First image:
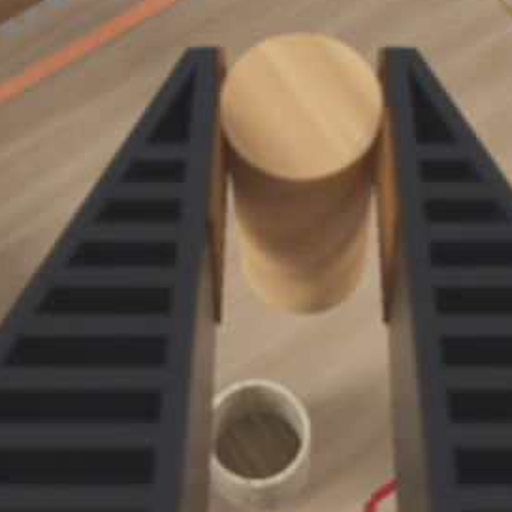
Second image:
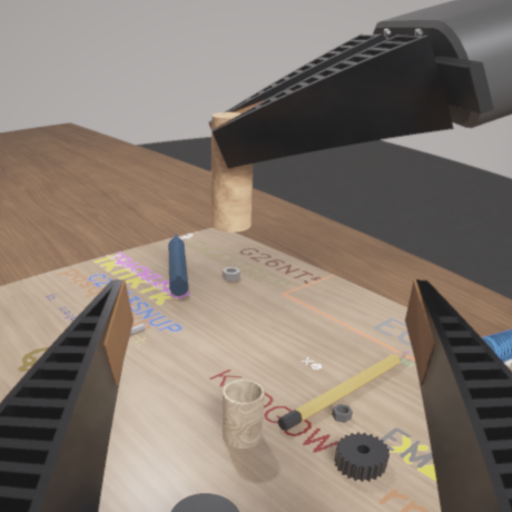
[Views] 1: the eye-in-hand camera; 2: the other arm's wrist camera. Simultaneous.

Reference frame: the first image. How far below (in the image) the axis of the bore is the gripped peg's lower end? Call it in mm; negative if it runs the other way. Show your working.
Tip at (303, 255), bore at (256, 431)
Gap along the axis ≈ 80.2 mm
Pushed straight in, it lands at (301, 395)
Its miss has a component of 36.2 px up in the image
Scale that way ≈ 5.32 px/mm
Offset = 36.2 / 5.32 = 6.8 mm
Answer: -6.8
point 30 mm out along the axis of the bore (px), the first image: (251, 393)
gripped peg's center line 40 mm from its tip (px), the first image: (301, 130)
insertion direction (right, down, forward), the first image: [0.00, 0.39, 0.92]
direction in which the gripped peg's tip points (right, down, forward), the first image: [0.01, 0.40, 0.92]
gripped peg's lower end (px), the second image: (230, 225)
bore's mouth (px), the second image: (243, 391)
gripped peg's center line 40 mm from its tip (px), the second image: (232, 131)
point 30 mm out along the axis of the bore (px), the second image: (245, 337)
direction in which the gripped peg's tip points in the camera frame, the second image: [-0.04, 0.87, 0.49]
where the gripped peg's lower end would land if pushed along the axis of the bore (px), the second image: (227, 381)
